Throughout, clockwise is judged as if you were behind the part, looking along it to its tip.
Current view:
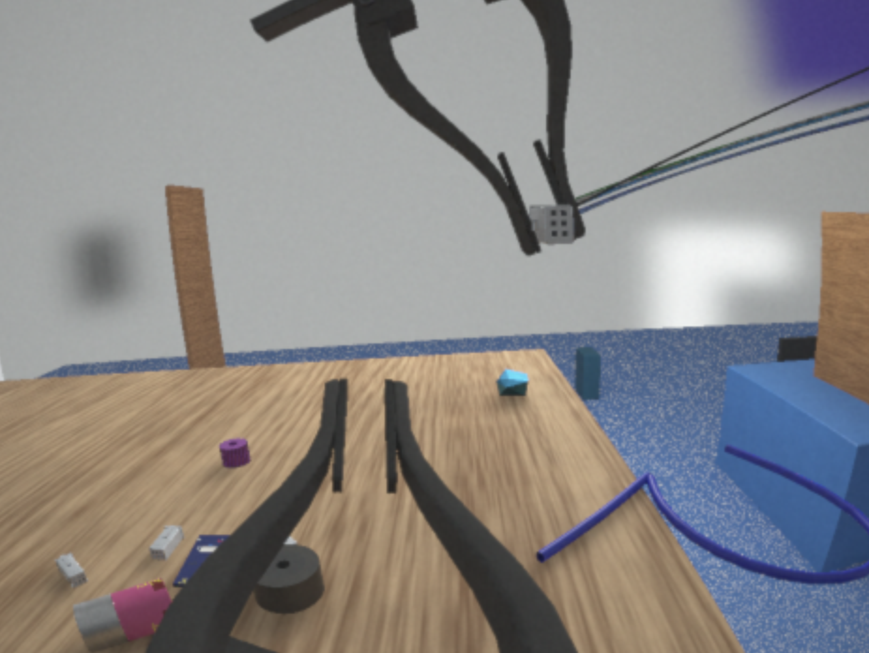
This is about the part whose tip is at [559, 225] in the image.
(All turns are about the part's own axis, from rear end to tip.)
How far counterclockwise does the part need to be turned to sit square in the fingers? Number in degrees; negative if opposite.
-17
